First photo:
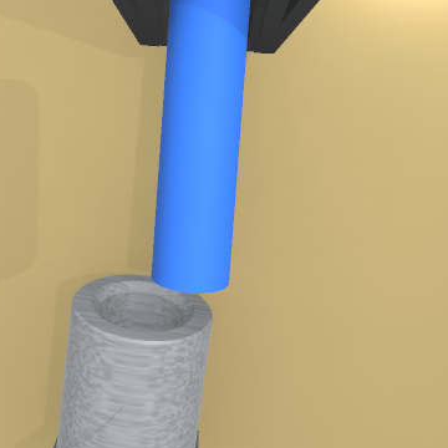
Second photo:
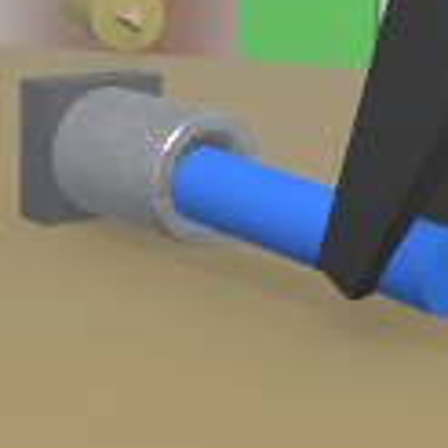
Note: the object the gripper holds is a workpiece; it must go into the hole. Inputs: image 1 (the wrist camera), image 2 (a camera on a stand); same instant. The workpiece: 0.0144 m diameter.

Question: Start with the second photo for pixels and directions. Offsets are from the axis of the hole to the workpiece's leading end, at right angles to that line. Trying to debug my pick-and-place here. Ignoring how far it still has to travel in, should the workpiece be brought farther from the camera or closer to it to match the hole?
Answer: Farther

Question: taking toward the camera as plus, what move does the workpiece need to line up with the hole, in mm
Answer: -8.2 mm

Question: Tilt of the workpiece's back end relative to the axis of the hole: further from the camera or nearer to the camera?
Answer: Further

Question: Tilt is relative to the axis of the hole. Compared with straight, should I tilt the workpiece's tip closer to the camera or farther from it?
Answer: Farther from the camera.

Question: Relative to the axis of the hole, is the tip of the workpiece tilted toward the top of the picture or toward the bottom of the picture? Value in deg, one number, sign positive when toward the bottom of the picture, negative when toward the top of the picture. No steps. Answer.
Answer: -2.8

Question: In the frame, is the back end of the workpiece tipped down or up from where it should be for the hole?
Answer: down
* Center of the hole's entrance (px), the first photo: x=142, y=304
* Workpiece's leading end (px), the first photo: x=190, y=278
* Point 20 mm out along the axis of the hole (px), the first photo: x=155, y=202
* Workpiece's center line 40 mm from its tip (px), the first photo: x=205, y=61
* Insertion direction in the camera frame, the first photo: [-0.12, 0.98, 0.13]
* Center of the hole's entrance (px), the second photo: x=209, y=179
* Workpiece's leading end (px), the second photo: x=200, y=183
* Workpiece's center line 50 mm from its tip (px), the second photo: x=400, y=256
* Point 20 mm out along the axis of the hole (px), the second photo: x=278, y=199
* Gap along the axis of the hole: 7.0 mm
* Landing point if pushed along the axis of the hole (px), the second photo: x=177, y=176
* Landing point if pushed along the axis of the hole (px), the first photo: x=185, y=314
